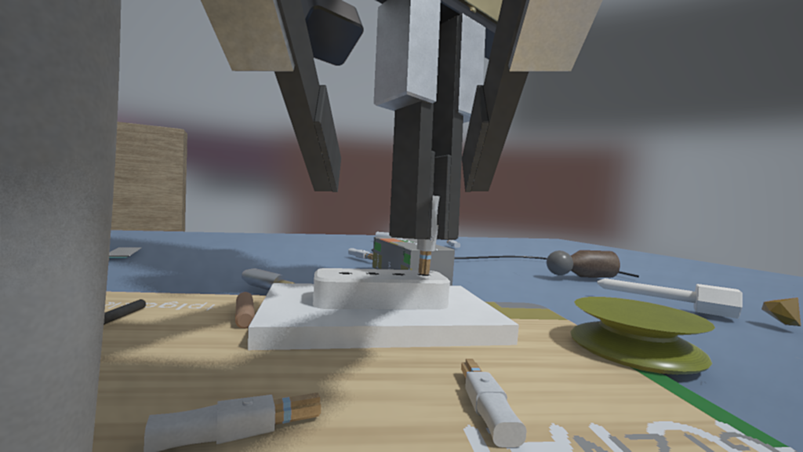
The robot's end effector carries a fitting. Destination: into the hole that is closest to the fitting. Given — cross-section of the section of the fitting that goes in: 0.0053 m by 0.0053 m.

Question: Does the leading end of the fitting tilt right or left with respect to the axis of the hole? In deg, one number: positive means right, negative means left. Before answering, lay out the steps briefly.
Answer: Leading end at (423, 273)
10 mm back along its center line: (425, 253)
If it were straight, that would be at (425, 253)
The difference has a component of 0.5 px right
At about 2.02 px/mm, that's 0.5 / 2.02 = 0.2 mm
Its top leans asin(0.2 / 10) = 1° that way, so its leading end points left
Final answer: -1

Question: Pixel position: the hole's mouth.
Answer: (424, 274)

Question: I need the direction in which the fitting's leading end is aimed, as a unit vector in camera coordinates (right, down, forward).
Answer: [-0.08, 0.99, 0.10]

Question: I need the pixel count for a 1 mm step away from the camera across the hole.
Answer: 0.4

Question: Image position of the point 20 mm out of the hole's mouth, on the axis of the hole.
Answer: (426, 235)

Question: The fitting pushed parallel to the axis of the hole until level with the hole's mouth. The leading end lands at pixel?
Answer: (423, 275)
